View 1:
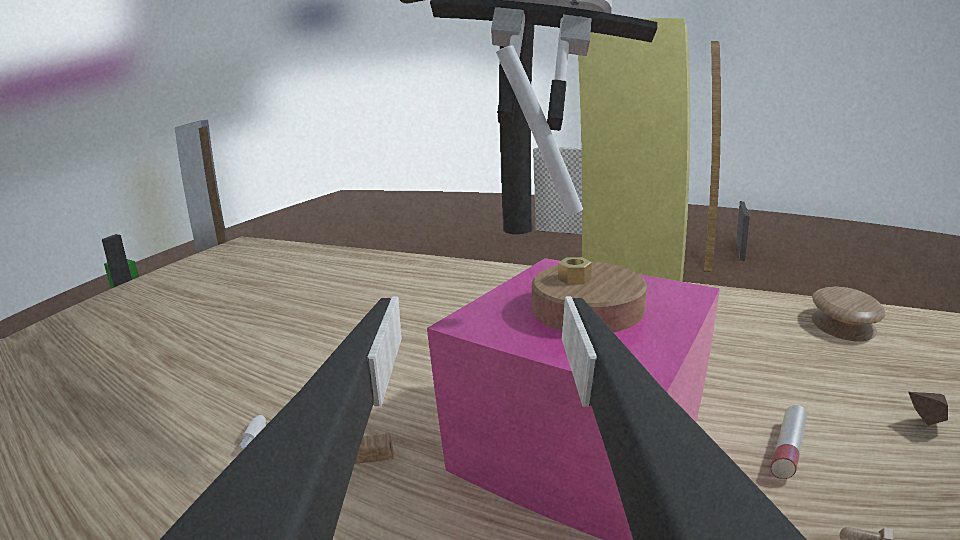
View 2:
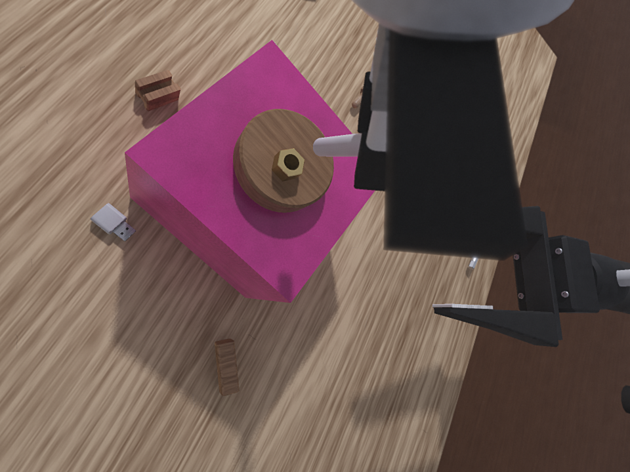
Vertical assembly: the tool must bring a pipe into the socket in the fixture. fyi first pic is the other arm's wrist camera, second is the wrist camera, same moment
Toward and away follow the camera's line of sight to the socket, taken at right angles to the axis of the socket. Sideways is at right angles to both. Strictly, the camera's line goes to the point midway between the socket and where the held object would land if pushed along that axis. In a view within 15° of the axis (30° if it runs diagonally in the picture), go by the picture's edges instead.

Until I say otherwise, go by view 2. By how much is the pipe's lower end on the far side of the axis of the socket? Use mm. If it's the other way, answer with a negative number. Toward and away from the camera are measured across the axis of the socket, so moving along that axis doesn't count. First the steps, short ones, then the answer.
View 2: tip at (321, 147), socket at (291, 162)
View 1: tip at (574, 211), socket at (574, 261)
Let g be the gap along the axis, d the offset away from view 2's camera, and s the offset downward in view 2
s ≈ 3.7 mm
In view 2 it looks 17.2 mm out along the axis: 0.51 g + 0.86 d - 0.02 s = 17.2
In view 1 it looks 26.9 mm out along the axis: 0.94 g - 0.18 d - 0.28 s = 26.9
Solving: g = 30.1 mm, d = 2.2 mm
Answer: 2.2
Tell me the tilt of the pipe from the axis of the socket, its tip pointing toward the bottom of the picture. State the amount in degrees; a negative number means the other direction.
-12
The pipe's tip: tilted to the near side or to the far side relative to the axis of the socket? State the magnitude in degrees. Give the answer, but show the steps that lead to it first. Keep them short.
Tip at (321, 147)
30 mm back along its center line: (347, 145)
If it were straight, that would be at (352, 123)
The difference has a component of 14.7 px to the near side
At about 1.72 px/mm, that's 14.7 / 1.72 = 8.5 mm
Its back end leans asin(8.5 / 30) = 16° that way, so its tip points to the far side
Answer: 16 deg to the far side
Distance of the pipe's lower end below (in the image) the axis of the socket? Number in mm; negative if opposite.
3.7
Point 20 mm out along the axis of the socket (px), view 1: (575, 227)
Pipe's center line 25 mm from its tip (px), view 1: (557, 169)
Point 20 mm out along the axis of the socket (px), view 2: (306, 150)
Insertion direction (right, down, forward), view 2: [-0.46, 0.13, 0.88]
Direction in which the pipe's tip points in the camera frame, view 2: [-0.38, -0.22, 0.90]
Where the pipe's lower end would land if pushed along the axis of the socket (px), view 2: (297, 165)
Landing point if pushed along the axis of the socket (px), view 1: (574, 264)
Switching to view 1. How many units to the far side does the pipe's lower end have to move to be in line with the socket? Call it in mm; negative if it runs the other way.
4.3
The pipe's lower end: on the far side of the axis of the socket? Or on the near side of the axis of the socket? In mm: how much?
4.3 mm to the near side
